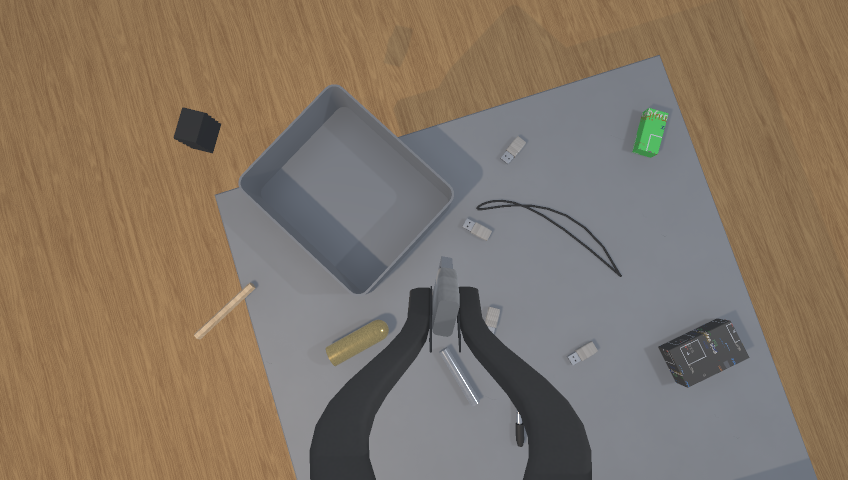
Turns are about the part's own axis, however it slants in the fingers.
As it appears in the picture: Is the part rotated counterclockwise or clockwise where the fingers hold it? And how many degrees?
Clockwise, 13 deg
